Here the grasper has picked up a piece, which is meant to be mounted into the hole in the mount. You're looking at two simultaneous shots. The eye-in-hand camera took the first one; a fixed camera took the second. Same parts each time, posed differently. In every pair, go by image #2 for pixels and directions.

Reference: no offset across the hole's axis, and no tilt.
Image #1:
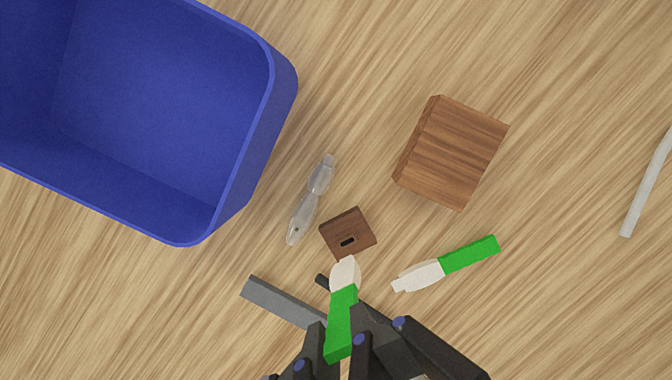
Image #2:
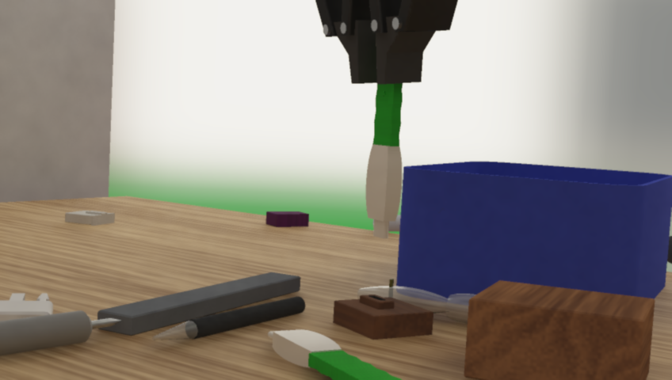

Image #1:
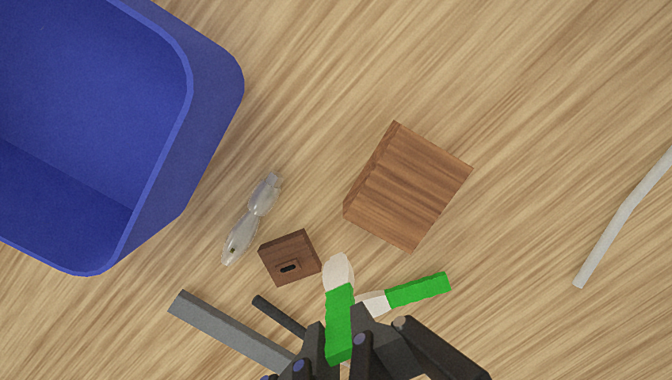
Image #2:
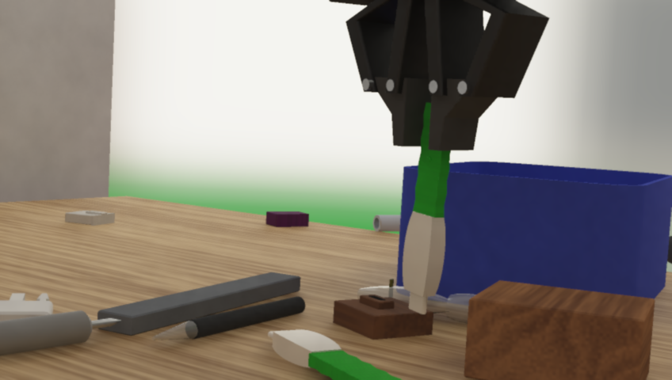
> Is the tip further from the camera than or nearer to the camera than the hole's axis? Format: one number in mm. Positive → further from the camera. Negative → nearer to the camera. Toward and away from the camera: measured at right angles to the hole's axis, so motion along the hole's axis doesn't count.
-28.5
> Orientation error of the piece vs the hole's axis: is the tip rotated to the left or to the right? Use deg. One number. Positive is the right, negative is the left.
-3
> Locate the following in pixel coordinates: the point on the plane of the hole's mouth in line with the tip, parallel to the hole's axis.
(416,314)
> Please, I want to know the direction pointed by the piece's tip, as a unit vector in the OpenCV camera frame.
[-0.10, 0.99, 0.13]
